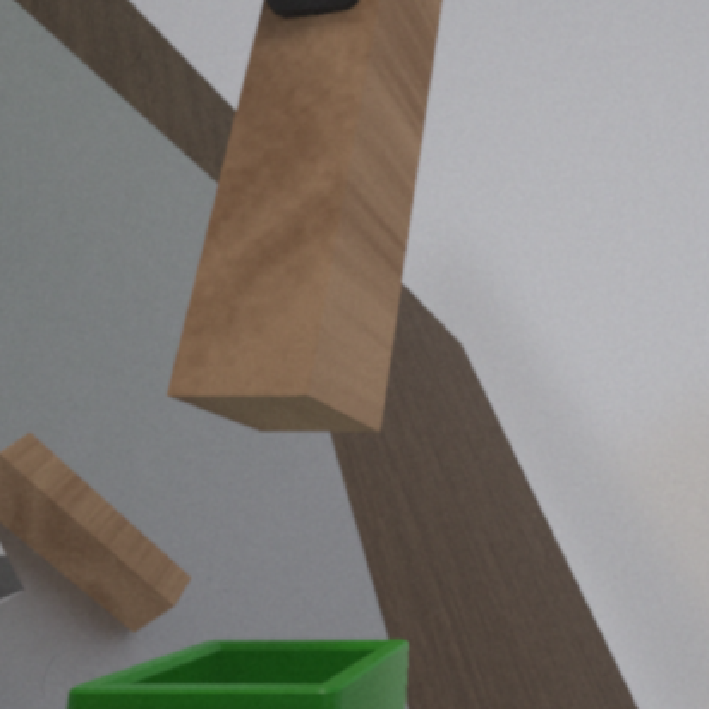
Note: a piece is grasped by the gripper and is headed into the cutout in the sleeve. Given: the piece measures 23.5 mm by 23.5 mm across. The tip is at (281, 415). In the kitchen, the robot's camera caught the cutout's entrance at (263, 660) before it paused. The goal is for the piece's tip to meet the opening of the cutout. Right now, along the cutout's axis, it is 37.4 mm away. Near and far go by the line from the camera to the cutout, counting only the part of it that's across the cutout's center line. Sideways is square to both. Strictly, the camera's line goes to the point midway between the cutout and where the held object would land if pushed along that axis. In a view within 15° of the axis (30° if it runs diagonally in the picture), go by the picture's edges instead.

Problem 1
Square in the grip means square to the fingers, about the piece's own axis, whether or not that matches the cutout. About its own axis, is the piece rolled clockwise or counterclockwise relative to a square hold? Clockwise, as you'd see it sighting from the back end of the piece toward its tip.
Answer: clockwise
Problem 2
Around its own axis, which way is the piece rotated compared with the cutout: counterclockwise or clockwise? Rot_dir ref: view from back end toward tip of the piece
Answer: clockwise
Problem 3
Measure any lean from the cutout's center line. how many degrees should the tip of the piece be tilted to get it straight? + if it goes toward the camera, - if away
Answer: -6°
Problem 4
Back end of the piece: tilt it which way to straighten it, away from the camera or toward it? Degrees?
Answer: Toward the camera, 6°
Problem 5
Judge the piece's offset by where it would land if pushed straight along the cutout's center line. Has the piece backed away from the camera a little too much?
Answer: Yes
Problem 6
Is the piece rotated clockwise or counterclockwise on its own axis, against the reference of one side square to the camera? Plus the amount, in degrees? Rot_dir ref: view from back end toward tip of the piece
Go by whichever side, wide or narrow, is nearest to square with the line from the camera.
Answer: 34° clockwise
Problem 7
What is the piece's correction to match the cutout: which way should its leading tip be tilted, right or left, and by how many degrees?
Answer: Right, 5 degrees
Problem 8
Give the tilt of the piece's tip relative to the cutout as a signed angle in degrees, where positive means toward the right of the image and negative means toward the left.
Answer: -5°
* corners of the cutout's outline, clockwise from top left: (112, 682), (222, 643), (381, 643), (316, 682)
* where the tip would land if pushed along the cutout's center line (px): (260, 653)
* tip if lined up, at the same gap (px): (285, 411)
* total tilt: 8°
